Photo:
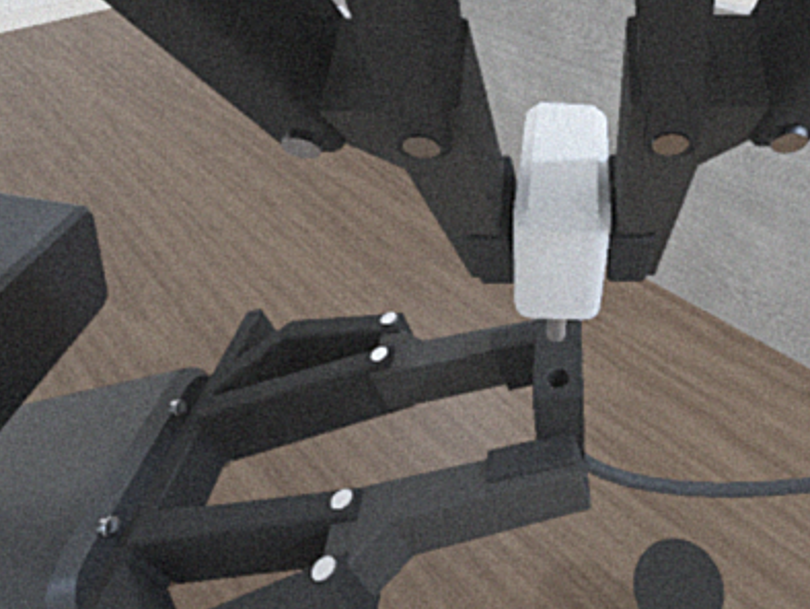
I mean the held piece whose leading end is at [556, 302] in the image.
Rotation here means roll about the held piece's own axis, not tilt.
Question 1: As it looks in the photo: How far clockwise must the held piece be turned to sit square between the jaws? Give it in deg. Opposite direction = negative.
0
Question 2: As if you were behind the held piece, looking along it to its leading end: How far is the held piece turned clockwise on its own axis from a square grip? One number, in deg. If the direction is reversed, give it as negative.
0
